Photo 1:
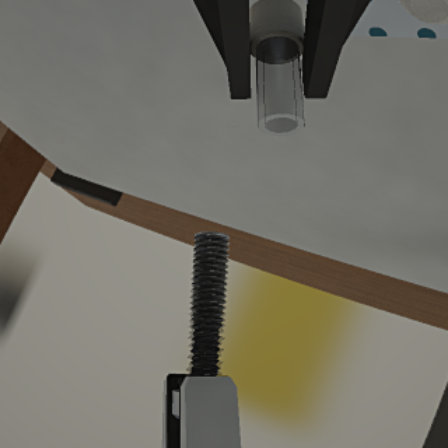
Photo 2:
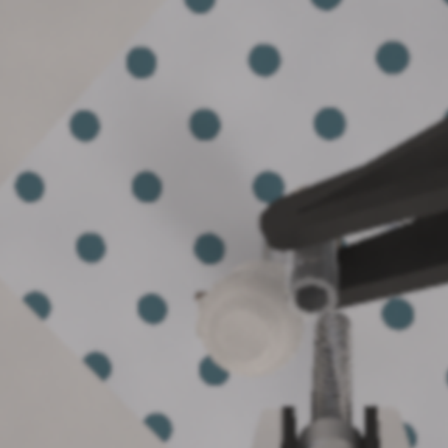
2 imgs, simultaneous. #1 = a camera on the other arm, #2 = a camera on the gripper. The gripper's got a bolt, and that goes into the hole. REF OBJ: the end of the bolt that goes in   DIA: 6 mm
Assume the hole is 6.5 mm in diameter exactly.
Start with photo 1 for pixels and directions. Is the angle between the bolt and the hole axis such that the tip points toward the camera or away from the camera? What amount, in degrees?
0.4° toward

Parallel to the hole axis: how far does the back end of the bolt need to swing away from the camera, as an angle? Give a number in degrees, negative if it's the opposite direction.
-0.4

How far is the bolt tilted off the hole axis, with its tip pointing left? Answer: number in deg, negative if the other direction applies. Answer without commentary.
-2.7

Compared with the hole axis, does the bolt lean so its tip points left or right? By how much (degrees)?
2.7° right

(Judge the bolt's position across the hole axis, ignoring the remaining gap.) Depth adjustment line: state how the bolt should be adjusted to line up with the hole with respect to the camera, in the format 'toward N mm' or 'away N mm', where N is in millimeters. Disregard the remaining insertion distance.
away 8.5 mm

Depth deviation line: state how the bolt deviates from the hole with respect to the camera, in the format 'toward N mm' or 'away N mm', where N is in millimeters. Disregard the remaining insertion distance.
toward 8.5 mm
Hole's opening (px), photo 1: (281, 125)
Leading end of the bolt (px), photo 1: (212, 235)
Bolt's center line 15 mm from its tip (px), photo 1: (206, 327)
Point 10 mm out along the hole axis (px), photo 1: (283, 172)
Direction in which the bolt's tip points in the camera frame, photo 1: [0.05, -0.94, 0.34]
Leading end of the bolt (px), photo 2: (333, 325)
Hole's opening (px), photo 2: (311, 298)
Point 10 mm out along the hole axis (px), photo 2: (311, 335)
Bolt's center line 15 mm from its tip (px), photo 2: (332, 391)
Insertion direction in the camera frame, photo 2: [0.02, -0.47, 0.88]
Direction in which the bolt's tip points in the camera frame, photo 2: [0.04, -0.43, 0.90]
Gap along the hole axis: 24.6 mm
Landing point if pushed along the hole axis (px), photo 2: (332, 232)
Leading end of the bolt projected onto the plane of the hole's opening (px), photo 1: (214, 104)
